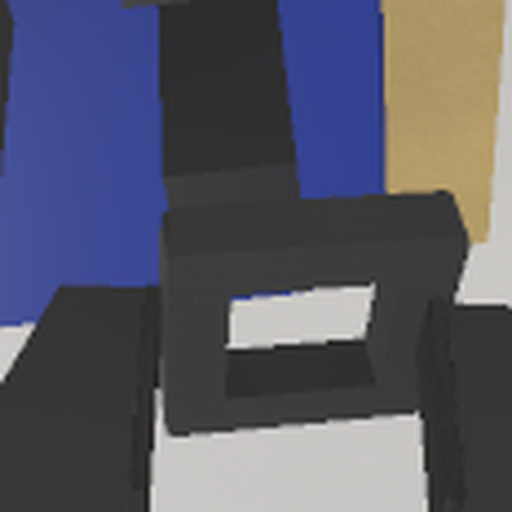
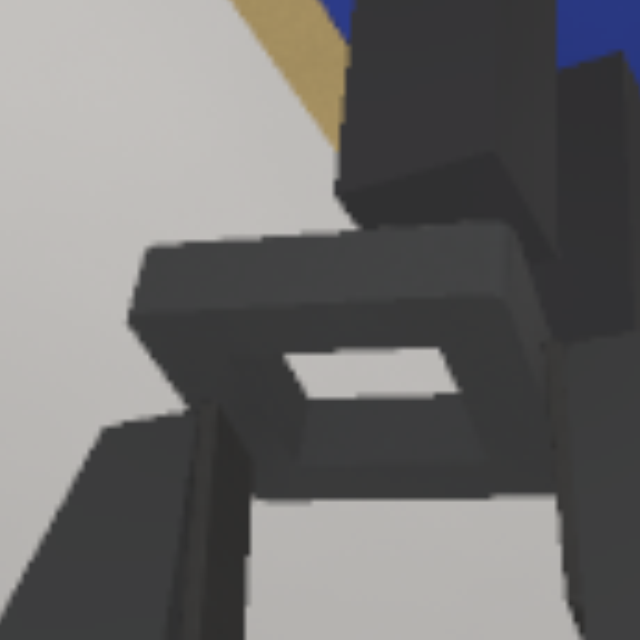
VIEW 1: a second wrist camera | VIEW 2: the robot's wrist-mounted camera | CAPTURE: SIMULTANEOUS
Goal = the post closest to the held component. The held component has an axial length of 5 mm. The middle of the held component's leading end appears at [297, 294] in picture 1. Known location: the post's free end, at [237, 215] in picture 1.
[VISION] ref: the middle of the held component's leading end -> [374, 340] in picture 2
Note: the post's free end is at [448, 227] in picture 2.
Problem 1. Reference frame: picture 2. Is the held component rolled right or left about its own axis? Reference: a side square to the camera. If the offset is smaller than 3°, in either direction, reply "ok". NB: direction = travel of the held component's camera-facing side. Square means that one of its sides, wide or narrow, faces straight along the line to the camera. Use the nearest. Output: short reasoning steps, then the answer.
Across its leading end, its midline runs from [209, 348] to [550, 332]
Square to the camera, that would run from [196, 311] to [550, 370]
So it's rolled about 22° left
Final answer: left
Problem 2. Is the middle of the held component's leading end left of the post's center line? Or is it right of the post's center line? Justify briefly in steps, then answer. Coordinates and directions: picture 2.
Leading end at [374, 340], post at [448, 227]
Gap along the axis ≈ 7.9 mm
Pushed straight on, it lands at [381, 235]
Its miss has a component of 65.6 px left
Scale that way ≈ 16.45 px/mm
Offset = 65.6 / 16.45 = 4.0 mm
Final answer: left
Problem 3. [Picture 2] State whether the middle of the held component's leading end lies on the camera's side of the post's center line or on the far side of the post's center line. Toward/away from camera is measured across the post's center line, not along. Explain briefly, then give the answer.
Picture 2: leading end at [374, 340], post at [448, 227]
Picture 1: leading end at [297, 294], post at [237, 215]
Let g be the gap along the axis, d the offset away from picture 2's camera, and s the offset to the right in picture 2
s ≈ -4.0 mm
In picture 2 it looks 6.6 mm out along the axis: 0.76 g + 0.65 d + 0.02 s = 6.6
In picture 1 it looks 6.2 mm out along the axis: 0.74 g - 0.62 d - 0.27 s = 6.2
Solving: g = 7.8 mm, d = 1.1 mm
Final answer: far side
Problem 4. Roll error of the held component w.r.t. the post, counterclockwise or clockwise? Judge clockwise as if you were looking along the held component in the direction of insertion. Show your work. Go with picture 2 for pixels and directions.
Across its leading end, its midline runs from [209, 348] to [550, 332]
Matched to the post, that would run from [222, 364] to [542, 314]
So it's rolled about 10° clockwise
Final answer: clockwise
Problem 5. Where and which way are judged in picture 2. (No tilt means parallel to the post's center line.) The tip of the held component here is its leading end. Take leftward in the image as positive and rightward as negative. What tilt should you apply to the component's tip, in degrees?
4°
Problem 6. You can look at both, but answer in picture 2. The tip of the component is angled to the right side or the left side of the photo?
It is angled to the right side.
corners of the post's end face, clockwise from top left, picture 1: [161, 177], [297, 162], [306, 250], [182, 264]
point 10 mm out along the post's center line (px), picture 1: [244, 315]
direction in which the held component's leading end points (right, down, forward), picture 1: [-0.18, -0.76, 0.62]
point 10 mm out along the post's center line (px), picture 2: [442, 363]
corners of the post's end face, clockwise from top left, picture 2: [333, 195], [494, 149], [557, 258], [406, 296]
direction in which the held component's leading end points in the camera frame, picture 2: [0.13, -0.85, 0.51]
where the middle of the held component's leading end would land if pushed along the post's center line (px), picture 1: [288, 217]
